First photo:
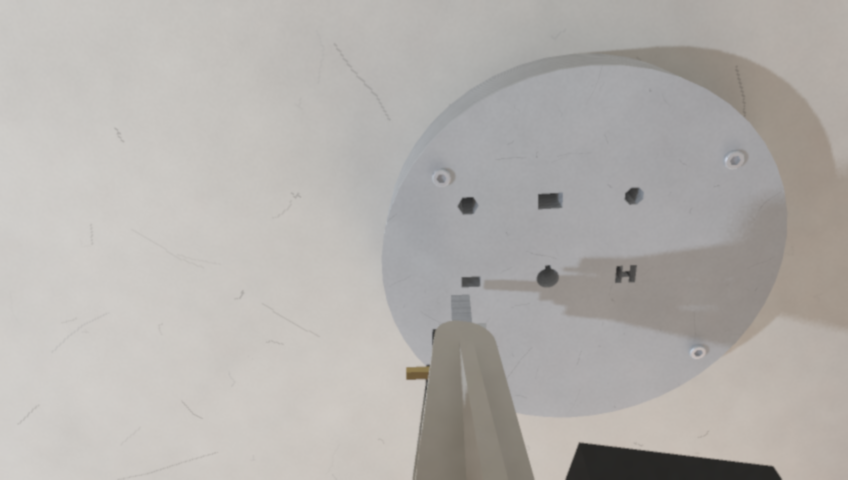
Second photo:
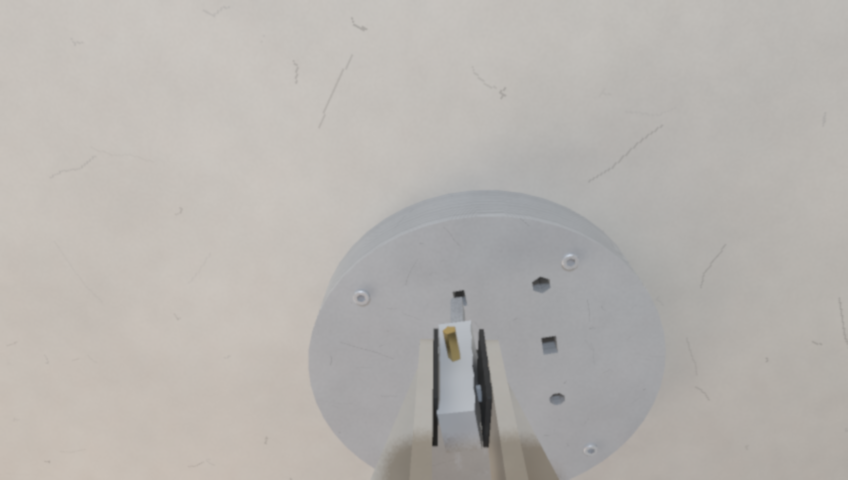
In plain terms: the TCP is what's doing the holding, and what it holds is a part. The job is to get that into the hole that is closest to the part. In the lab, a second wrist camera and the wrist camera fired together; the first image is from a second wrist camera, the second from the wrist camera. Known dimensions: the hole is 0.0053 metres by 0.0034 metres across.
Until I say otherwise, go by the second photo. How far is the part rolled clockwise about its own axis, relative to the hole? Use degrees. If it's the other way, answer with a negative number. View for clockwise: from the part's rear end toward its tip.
2
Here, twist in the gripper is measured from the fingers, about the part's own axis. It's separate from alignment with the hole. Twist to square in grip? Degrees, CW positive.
+11°
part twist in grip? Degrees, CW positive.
-11°
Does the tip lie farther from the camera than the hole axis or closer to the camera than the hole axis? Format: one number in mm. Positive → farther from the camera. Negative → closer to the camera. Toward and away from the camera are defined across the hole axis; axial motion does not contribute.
-3.3
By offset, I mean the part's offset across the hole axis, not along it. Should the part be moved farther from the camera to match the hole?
Yes
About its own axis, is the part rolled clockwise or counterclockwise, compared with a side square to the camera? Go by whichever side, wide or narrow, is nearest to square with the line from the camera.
counterclockwise
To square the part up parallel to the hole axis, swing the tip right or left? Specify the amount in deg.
1 deg left
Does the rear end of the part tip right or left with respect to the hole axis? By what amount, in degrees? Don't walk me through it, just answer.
1 deg left
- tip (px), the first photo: x=460, y=299
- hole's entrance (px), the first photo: x=471, y=281
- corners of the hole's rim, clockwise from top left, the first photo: x=461, y=277, x=480, y=276, x=480, y=286, x=461, y=287
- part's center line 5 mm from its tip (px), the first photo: x=460, y=310
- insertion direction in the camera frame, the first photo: [0.03, -0.45, 0.89]
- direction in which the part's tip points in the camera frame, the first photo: [0.03, -0.47, 0.88]
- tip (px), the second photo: x=457, y=305
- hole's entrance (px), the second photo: x=459, y=298
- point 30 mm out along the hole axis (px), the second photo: x=464, y=367
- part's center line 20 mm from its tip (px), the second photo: x=458, y=352
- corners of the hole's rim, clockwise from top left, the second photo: x=452, y=291, x=464, y=289, x=467, y=305, x=455, y=307
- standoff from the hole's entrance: 8.1 mm
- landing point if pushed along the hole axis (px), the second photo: x=456, y=289
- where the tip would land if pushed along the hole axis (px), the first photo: x=459, y=283
